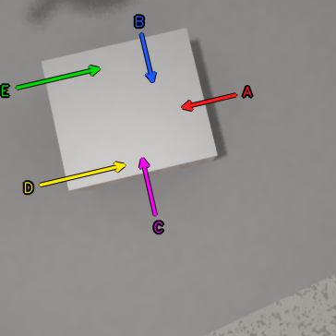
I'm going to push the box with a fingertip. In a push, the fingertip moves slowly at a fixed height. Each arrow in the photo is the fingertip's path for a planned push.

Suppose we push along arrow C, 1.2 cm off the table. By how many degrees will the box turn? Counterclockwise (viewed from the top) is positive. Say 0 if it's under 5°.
0
